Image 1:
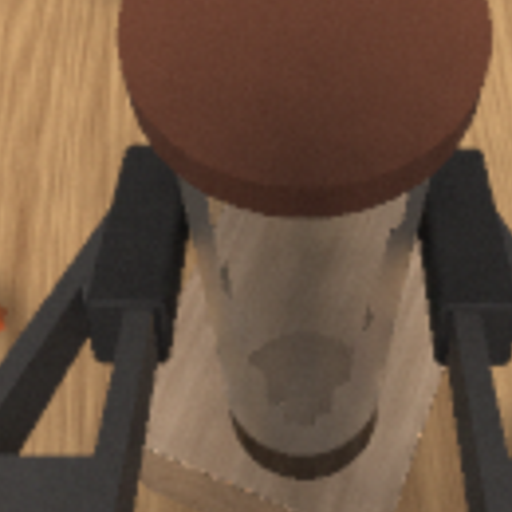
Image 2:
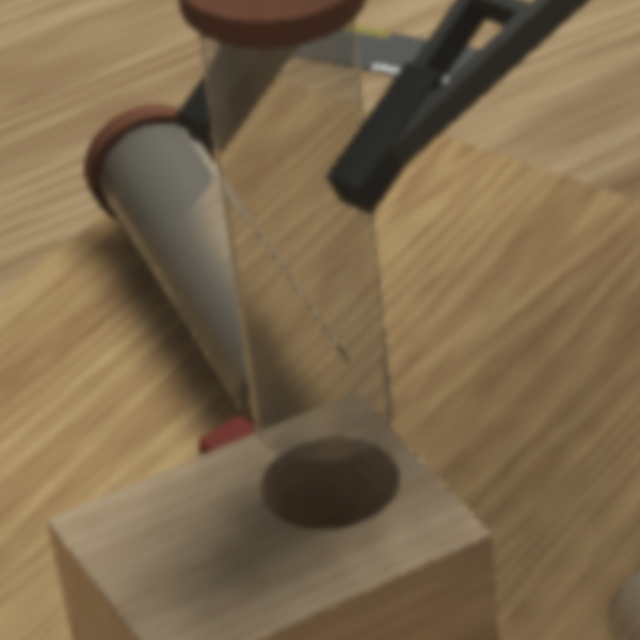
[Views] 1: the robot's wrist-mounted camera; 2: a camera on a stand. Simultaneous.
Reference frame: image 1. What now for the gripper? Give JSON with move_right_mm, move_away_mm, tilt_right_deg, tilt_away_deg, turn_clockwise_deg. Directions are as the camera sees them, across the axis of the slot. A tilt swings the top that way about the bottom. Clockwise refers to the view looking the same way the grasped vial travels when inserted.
{"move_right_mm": 0.4, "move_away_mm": 0.1, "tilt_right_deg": 0, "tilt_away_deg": 0, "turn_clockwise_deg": 0}
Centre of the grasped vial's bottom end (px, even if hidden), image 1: [302, 377]
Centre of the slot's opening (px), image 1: [304, 403]
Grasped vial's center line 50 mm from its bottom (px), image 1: [303, 272]
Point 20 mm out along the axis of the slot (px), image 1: [304, 373]
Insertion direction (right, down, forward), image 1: [-0.01, 0.50, 0.87]
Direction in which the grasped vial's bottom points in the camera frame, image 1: [-0.01, 0.50, 0.87]
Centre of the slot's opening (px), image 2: [330, 482]
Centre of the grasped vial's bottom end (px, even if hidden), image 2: [324, 420]
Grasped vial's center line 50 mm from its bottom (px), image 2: [301, 228]
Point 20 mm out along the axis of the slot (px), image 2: [321, 411]
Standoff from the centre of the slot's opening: 17.5 mm
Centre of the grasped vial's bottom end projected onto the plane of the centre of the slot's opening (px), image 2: [332, 483]
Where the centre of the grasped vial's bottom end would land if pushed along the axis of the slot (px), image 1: [302, 404]
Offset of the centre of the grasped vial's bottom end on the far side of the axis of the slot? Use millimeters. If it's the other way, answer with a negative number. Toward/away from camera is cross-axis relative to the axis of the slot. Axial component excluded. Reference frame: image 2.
-0.2
